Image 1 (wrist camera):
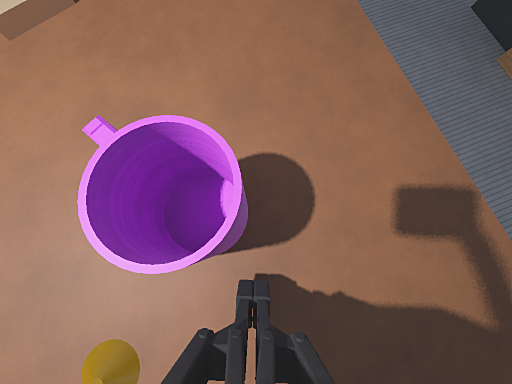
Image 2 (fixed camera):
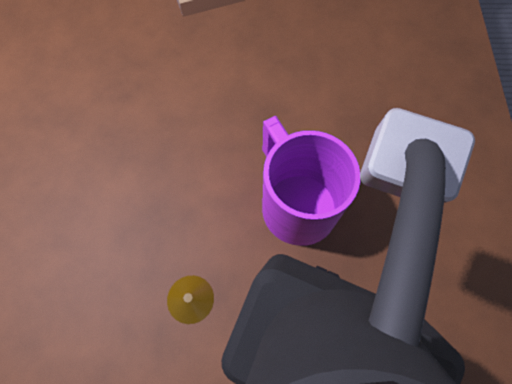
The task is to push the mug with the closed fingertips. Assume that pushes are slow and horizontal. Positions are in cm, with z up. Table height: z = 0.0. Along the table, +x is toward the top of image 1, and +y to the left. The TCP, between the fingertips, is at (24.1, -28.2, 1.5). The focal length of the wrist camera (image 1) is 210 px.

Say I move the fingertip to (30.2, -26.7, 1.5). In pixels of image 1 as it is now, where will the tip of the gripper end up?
(233, 208)

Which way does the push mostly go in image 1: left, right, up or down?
up

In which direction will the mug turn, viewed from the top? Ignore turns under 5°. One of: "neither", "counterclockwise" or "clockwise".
counterclockwise

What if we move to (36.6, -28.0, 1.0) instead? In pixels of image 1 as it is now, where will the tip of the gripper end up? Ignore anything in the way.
(252, 135)
